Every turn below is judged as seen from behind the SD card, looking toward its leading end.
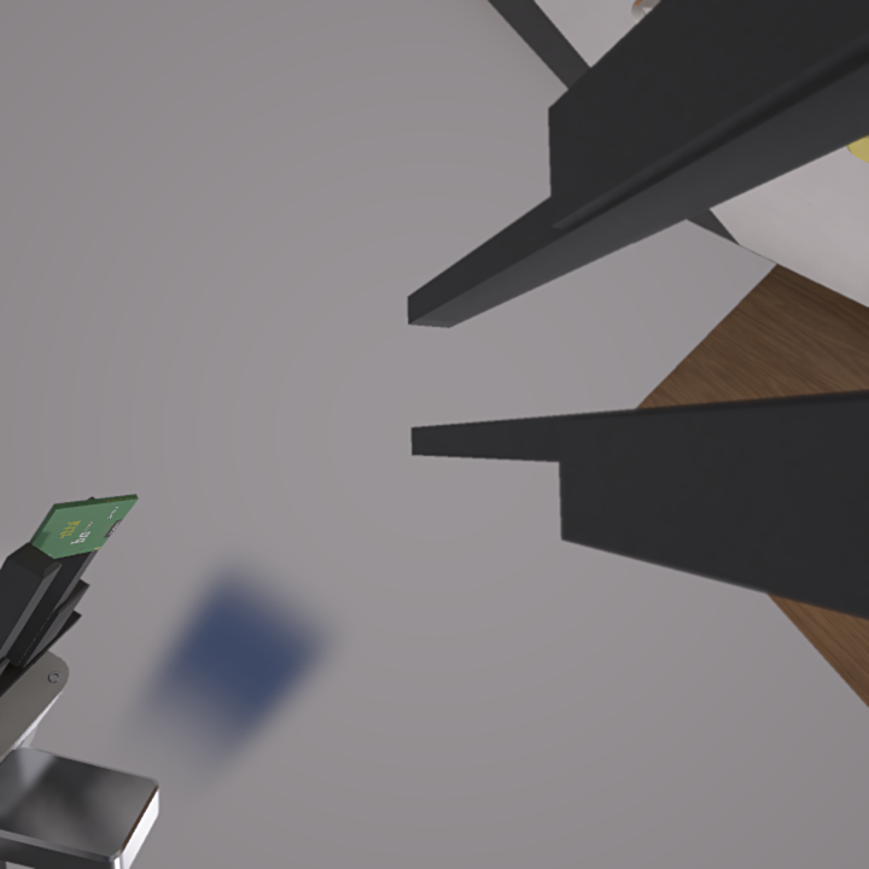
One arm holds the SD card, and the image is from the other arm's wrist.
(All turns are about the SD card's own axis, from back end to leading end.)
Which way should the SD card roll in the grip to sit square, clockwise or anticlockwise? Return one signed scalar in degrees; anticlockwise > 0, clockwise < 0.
-31.4
